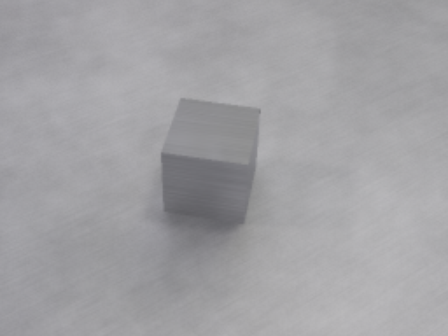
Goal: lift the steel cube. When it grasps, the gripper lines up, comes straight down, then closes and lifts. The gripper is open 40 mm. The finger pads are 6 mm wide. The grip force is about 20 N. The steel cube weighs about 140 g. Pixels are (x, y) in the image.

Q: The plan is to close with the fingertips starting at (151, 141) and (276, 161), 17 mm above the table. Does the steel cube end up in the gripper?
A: Yes.
